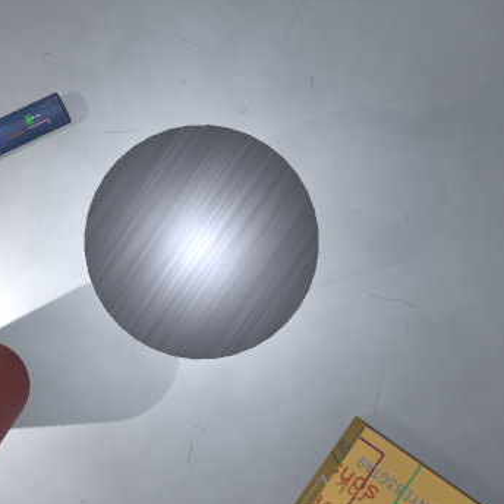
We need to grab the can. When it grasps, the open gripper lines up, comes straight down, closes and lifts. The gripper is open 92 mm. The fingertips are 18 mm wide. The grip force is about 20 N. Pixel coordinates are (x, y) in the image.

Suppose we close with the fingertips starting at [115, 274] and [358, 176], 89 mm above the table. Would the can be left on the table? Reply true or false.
true
